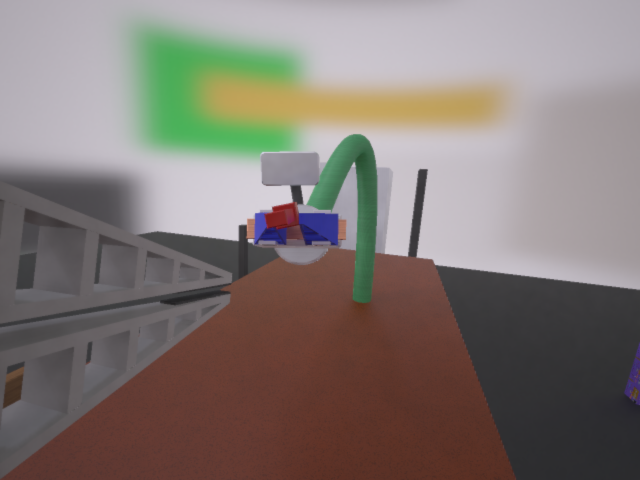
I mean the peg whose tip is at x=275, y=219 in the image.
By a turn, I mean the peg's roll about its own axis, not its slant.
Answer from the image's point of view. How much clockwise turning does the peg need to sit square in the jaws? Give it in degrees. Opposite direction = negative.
12
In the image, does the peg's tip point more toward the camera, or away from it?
Toward
